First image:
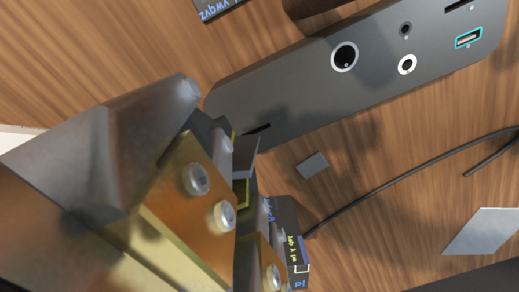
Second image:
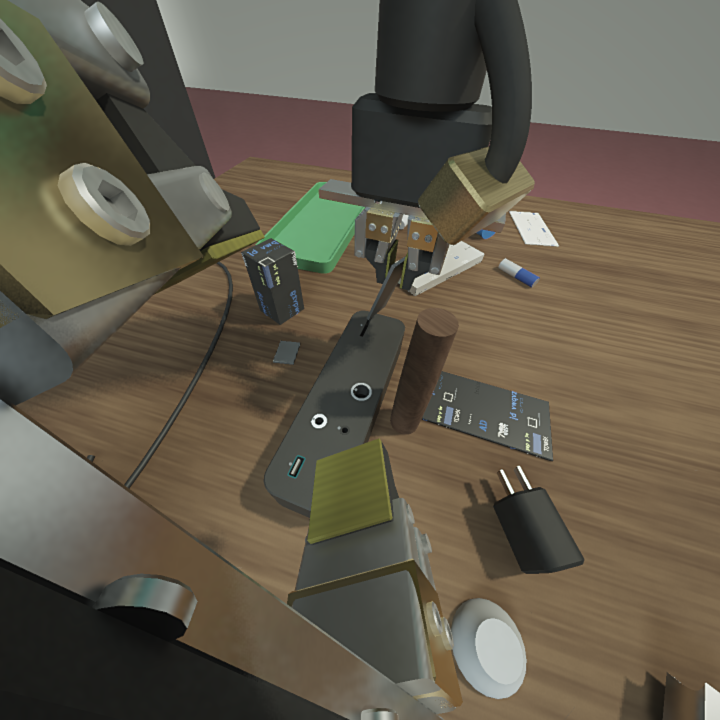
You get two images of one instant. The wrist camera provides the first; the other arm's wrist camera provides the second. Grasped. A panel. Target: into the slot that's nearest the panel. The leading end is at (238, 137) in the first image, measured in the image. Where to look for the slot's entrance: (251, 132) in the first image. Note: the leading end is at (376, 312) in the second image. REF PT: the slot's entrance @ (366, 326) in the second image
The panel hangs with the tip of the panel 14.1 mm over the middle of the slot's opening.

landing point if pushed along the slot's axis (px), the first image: (238, 128)

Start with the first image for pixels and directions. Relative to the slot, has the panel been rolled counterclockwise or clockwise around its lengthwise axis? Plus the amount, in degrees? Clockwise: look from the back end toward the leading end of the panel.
18° clockwise

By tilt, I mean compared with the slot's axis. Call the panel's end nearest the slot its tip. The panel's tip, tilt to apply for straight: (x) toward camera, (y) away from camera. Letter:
x

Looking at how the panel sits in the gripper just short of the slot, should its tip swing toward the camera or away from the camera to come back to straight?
Its tip should swing 14° toward the camera.
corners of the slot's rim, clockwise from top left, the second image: (369, 316), (372, 317), (362, 336), (359, 335)

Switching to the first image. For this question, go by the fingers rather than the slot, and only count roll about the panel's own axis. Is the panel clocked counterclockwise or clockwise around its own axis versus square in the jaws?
clockwise
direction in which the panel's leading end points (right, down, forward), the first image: [0.05, -0.25, 0.97]
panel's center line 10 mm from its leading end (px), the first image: (235, 141)
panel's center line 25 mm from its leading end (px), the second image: (386, 292)

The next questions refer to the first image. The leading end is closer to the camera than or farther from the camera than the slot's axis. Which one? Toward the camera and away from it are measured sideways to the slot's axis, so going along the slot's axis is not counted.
closer

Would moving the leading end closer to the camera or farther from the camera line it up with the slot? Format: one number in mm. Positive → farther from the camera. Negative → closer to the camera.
+3.2

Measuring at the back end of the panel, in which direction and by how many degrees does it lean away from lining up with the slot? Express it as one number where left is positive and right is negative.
+7°
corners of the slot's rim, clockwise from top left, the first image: (232, 138), (269, 122), (271, 126), (235, 142)
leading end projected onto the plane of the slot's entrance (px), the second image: (374, 323)

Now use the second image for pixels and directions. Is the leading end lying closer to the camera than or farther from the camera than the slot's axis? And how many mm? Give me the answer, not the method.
4.2 mm farther

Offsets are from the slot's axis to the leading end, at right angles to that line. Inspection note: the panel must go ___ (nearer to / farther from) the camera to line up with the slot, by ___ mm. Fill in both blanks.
Nearer to, 4.2 mm
